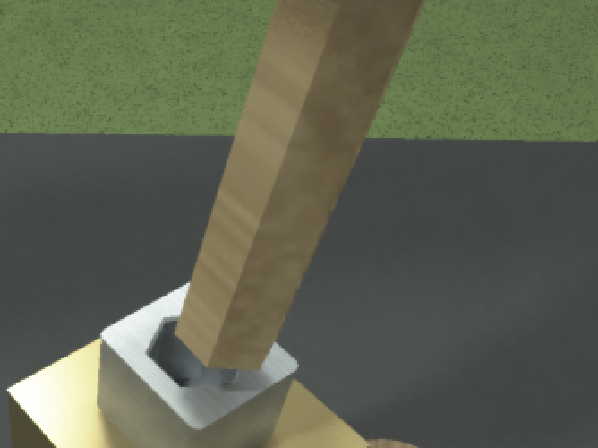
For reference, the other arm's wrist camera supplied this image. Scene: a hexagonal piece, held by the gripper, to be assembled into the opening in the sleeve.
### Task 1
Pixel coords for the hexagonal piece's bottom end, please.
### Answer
(225, 336)
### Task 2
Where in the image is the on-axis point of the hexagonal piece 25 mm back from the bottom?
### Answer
(264, 232)
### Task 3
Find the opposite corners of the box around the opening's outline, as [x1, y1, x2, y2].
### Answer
[150, 316, 245, 384]
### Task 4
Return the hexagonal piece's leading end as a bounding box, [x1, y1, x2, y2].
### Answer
[176, 304, 274, 370]
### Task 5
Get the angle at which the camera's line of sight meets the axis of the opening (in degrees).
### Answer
41
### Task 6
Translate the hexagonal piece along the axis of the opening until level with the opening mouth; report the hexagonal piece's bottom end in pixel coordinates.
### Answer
(218, 364)
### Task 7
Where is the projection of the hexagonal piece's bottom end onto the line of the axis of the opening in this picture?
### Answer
(204, 320)
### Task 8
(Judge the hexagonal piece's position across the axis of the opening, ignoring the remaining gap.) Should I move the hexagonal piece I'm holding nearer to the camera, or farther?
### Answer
I should move it farther.
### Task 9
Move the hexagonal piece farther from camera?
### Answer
Yes
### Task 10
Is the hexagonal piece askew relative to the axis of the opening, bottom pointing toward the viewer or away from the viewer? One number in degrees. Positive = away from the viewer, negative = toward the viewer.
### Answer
-6
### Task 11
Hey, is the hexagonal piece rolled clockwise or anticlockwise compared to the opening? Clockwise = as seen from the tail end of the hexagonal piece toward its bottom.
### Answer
Clockwise
